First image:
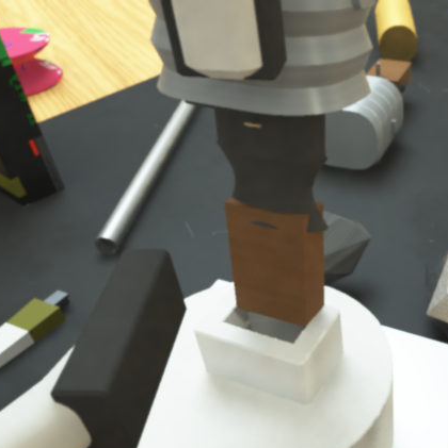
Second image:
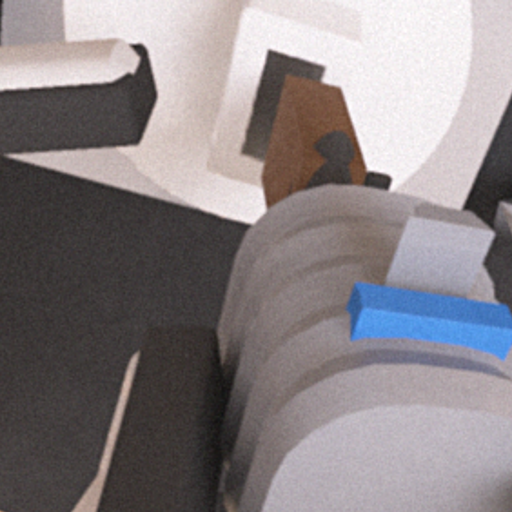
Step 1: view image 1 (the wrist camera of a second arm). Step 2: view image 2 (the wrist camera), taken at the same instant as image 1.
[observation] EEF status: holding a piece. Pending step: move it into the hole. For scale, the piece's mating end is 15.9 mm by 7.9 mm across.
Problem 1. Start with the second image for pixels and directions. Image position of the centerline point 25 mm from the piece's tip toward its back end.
[322, 227]
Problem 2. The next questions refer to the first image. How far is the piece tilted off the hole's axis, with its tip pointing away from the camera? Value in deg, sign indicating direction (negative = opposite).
-8
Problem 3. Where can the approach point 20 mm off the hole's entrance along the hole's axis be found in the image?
[251, 237]
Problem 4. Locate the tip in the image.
[280, 308]
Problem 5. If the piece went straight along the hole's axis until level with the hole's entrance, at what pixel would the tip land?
[281, 311]
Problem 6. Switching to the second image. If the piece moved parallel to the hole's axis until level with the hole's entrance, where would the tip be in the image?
[299, 128]
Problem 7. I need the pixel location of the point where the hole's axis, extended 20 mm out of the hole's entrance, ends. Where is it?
[272, 181]
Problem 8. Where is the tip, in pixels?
[299, 130]
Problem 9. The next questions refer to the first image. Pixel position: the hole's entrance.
[267, 318]
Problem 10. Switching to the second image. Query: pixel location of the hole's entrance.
[282, 112]
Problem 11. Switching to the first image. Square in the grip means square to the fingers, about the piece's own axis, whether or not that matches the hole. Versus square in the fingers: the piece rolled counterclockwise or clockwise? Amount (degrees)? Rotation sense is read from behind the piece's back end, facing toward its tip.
17° clockwise
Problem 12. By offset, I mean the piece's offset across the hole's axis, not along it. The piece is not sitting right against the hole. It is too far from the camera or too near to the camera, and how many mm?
Too far from the camera, by 1 mm.
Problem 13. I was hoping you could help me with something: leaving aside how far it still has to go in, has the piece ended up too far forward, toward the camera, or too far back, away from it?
back
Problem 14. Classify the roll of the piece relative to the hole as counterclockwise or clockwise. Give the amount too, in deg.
1° counterclockwise
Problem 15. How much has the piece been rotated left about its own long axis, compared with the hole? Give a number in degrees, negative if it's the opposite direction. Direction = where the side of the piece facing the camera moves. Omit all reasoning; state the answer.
-1
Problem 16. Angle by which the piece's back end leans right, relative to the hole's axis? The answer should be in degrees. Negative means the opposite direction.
5
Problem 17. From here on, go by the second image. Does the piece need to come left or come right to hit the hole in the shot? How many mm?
Left, 3 mm
